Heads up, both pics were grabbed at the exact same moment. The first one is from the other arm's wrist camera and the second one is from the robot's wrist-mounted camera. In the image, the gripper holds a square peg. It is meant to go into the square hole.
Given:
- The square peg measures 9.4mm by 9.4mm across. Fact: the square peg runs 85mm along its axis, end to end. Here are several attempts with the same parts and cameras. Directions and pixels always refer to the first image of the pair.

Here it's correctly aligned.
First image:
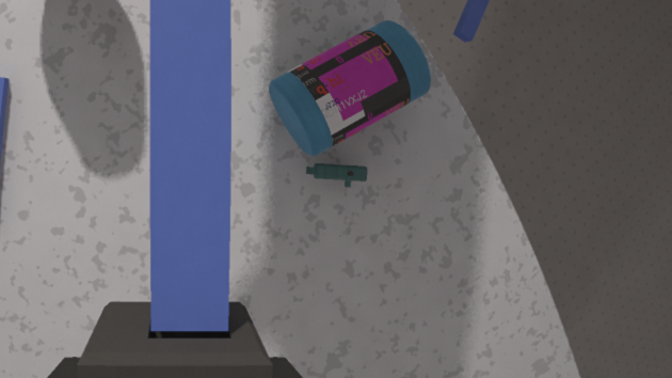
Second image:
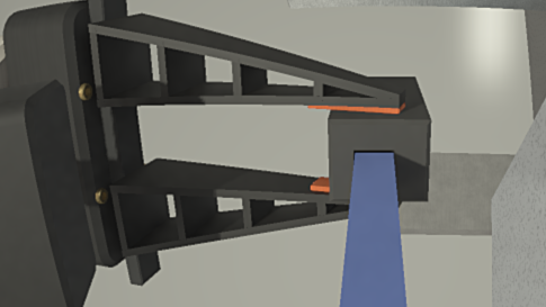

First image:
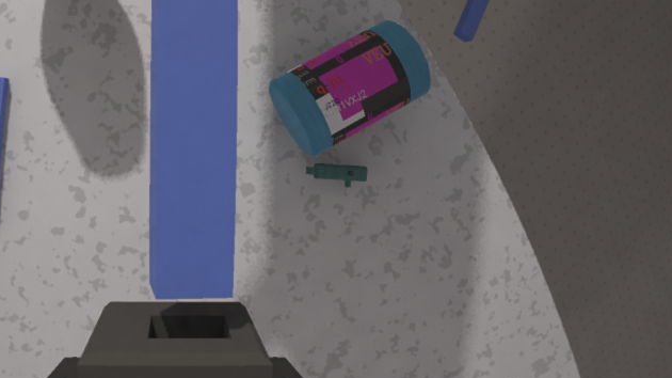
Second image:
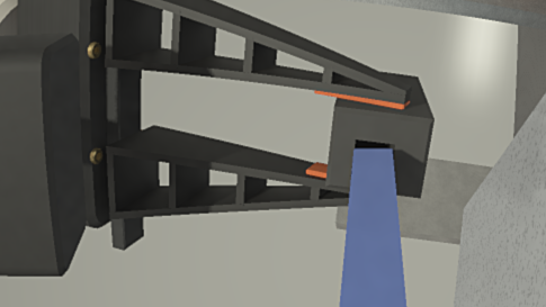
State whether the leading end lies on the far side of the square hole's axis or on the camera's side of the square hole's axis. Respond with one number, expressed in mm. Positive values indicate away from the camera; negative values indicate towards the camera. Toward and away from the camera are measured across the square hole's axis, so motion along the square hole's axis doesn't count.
0.0
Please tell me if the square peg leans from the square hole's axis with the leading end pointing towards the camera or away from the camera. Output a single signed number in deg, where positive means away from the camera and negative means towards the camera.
-0.2
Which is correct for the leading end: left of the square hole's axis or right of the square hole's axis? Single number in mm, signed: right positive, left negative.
0.0
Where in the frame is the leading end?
(188, 290)
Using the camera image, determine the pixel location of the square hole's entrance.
(188, 326)
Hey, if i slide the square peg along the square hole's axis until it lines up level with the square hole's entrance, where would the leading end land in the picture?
(188, 326)
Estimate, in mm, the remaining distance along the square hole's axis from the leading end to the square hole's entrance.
4.8 mm

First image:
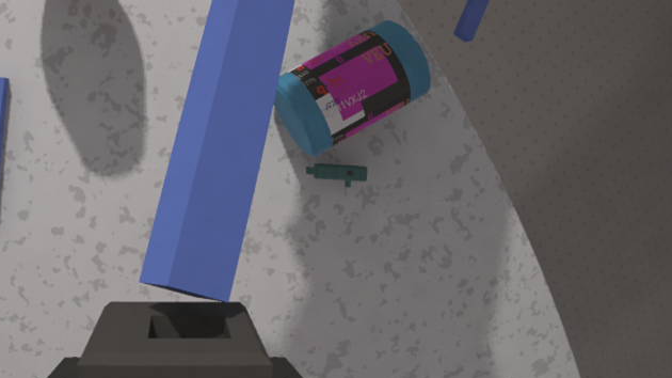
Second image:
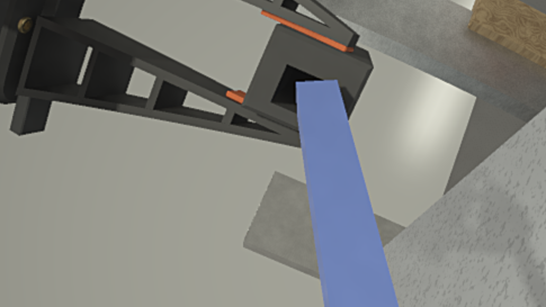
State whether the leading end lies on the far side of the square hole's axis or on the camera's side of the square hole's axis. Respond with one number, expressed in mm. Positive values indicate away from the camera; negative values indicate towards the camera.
4.9
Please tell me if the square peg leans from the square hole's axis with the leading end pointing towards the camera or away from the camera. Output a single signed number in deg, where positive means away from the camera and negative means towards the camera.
-16.3
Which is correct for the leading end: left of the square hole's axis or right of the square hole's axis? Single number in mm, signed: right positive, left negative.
-0.9
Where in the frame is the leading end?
(182, 292)
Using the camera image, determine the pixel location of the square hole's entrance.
(188, 326)
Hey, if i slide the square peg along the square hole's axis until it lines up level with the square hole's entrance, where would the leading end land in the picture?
(182, 316)
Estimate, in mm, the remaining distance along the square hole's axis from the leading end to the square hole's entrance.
3.4 mm

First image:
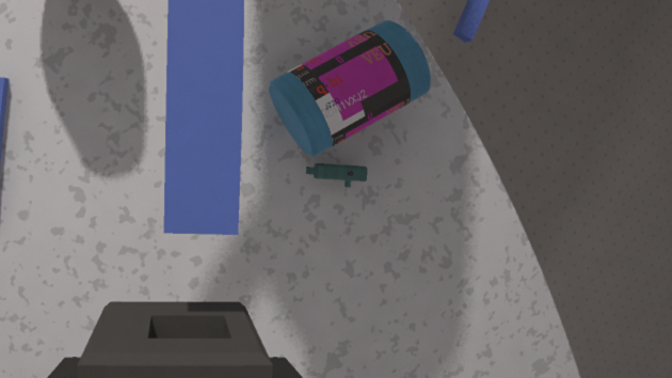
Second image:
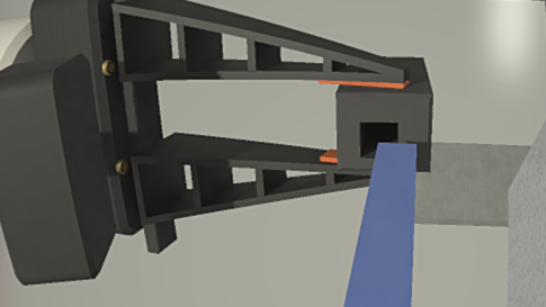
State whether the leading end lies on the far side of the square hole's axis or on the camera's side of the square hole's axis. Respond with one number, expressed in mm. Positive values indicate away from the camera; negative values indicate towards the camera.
4.9
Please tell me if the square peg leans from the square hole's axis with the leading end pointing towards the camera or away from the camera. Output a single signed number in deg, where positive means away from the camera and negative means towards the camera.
2.2
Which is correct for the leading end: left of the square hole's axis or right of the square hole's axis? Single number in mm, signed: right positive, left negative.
1.3
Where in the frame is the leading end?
(199, 228)
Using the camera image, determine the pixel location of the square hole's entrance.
(188, 326)
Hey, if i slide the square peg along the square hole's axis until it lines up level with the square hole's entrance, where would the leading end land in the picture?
(198, 316)
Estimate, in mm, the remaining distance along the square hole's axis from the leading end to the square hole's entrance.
12.2 mm

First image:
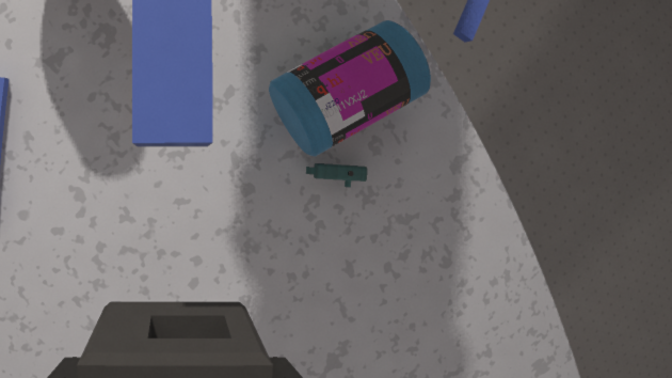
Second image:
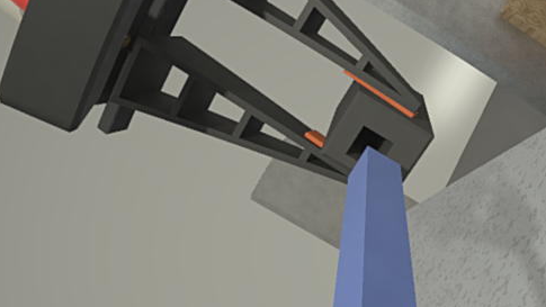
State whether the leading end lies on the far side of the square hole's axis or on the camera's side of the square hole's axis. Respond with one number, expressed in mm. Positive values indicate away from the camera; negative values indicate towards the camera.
0.9
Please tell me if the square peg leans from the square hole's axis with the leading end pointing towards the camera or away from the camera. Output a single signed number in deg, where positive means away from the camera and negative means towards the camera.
-1.2
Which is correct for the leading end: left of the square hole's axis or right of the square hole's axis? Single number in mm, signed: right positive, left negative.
-2.1
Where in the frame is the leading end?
(172, 144)
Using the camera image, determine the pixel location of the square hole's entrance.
(188, 326)
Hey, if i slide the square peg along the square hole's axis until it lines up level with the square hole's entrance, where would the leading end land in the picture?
(172, 324)
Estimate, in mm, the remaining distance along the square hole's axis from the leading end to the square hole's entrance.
23.2 mm

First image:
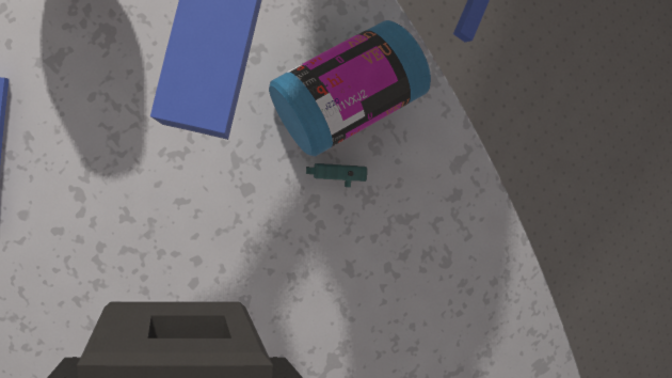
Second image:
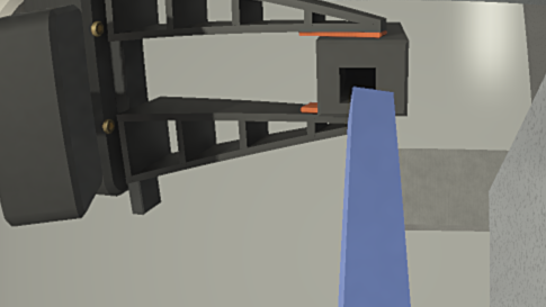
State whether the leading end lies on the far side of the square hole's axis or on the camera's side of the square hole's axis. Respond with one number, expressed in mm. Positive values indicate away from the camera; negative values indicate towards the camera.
3.7
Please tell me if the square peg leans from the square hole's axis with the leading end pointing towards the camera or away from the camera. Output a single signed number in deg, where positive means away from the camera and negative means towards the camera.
-1.1
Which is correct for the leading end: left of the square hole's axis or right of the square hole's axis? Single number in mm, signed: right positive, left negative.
0.2
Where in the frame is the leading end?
(191, 128)
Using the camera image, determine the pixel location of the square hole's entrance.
(188, 326)
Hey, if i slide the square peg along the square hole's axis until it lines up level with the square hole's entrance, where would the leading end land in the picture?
(190, 318)
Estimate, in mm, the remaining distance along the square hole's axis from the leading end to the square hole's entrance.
25.4 mm
